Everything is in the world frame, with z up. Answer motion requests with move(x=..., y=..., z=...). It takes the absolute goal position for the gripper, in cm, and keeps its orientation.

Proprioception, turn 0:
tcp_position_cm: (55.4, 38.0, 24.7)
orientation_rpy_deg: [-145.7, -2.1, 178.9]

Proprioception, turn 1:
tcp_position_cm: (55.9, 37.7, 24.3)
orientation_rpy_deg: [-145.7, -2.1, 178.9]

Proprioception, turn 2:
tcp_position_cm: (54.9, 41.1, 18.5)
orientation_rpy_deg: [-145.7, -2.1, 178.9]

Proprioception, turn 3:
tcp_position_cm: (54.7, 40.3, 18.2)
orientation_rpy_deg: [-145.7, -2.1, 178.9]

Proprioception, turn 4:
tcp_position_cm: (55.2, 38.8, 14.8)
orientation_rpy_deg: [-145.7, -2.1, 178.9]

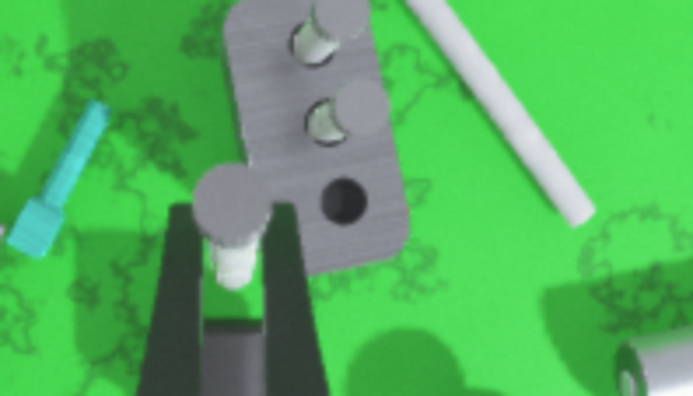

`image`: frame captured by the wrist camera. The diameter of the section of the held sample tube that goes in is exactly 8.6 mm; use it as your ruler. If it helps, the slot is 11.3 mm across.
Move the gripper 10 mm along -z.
move(x=55.2, y=38.8, z=13.8)

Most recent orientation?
[-145.7, -2.1, 178.9]
